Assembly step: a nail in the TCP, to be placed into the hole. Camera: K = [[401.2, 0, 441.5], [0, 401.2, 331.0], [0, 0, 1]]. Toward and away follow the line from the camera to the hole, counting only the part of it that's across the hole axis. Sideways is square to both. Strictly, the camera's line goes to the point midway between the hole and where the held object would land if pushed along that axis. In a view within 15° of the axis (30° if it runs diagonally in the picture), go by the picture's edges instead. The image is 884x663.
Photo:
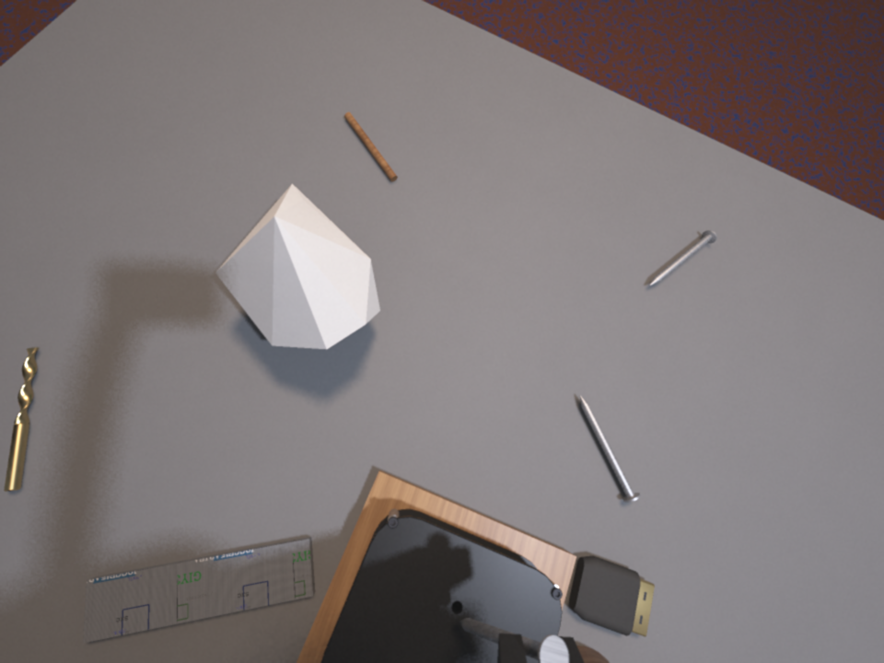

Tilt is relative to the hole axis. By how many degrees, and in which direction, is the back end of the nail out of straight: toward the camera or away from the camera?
5°, toward the camera

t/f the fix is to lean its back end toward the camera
false

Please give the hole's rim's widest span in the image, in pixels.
13 px

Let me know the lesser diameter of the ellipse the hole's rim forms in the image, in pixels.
11 px

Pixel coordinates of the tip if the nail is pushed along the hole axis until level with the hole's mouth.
(456, 610)

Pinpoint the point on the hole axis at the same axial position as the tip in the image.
(460, 618)

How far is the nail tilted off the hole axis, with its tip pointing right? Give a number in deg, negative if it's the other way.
-21

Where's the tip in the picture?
(460, 621)

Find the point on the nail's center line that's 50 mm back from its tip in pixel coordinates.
(535, 649)

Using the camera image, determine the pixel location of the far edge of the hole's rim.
(459, 613)

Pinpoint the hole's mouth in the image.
(457, 607)

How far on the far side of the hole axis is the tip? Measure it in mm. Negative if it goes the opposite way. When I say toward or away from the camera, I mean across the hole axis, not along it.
+1

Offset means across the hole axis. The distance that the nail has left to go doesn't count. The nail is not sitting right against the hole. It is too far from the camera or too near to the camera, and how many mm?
Too far from the camera, by 1 mm.

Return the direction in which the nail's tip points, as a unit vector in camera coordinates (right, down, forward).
[-0.39, 0.43, 0.81]
